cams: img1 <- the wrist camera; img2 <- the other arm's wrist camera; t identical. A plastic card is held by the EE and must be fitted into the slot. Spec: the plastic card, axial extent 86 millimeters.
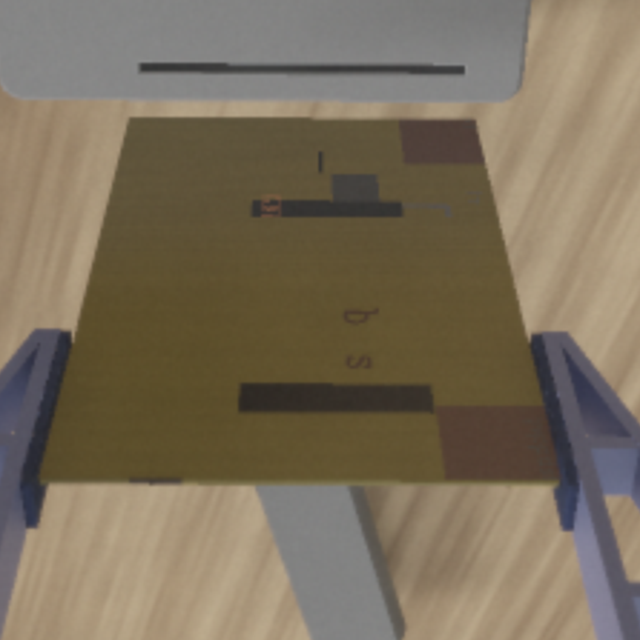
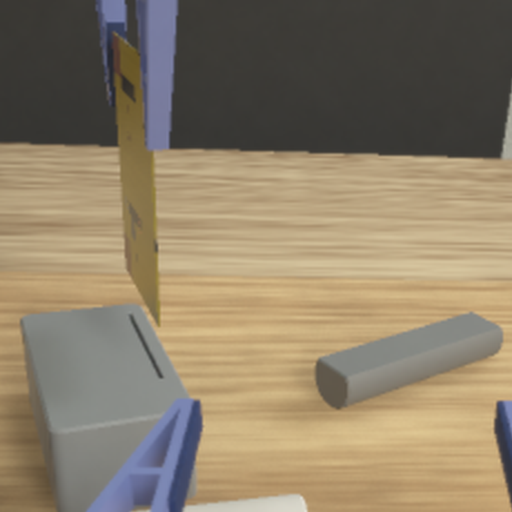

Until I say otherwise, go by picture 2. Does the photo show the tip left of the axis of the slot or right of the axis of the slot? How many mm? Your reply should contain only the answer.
right, 0.1 mm

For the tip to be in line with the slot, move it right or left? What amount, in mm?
left, 0.1 mm

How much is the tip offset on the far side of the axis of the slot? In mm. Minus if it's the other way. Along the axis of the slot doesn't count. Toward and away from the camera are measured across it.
0.0
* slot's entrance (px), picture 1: (302, 69)
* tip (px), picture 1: (302, 119)
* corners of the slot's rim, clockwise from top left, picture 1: (143, 63), (461, 65), (460, 74), (144, 72)
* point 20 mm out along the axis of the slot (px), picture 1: (302, 121)
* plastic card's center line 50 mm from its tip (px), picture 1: (301, 294)
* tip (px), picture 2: (142, 295)
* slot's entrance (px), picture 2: (144, 343)
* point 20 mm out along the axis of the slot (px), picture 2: (141, 294)
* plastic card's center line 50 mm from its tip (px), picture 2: (135, 158)
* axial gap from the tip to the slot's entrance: 19.3 mm
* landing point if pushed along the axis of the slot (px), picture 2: (144, 343)
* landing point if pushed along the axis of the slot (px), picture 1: (302, 69)
